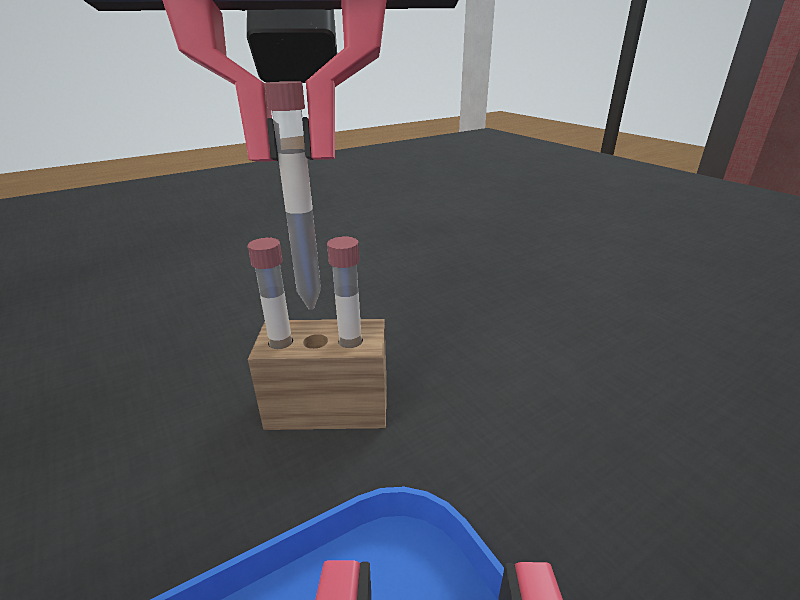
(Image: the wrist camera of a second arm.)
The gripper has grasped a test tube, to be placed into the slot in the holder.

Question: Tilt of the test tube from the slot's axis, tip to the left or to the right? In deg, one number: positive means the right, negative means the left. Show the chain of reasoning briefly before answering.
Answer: Tip at (311,308)
50 mm back along its center line: (298,202)
If it were straight, that would be at (298,204)
The difference has a component of 0.4 px to the right
At about 2.48 px/mm, that's 0.4 / 2.48 = 0.2 mm
Its top leans asin(0.2 / 50) = 0° that way
Answer: 0
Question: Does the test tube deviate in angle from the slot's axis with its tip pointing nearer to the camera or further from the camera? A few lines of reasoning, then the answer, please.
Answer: If it were straight, the test tube would be seen about 59° from end-on
It's seen about 62° from end-on
Its top leans 62 - 59 = 3° further from the camera, so its tip points nearer to the camera
Answer: nearer
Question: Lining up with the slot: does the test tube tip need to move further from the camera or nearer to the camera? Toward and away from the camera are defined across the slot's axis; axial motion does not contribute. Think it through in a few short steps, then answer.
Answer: Tip at (311,308), slot at (315,341)
Gap along the axis ≈ 21.9 mm
Pushed straight in, it lands at (316,346)
Its miss has a component of 5.1 px nearer to the camera
Scale that way ≈ 1.17 px/mm
Offset = 5.1 / 1.17 = 4.4 mm
Answer: further
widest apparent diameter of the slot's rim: 25 px
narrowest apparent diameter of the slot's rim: 14 px
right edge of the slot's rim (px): (328,339)
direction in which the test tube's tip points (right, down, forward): [0.02, 0.88, 0.47]
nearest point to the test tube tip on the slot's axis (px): (310,303)
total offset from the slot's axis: 4.4 mm
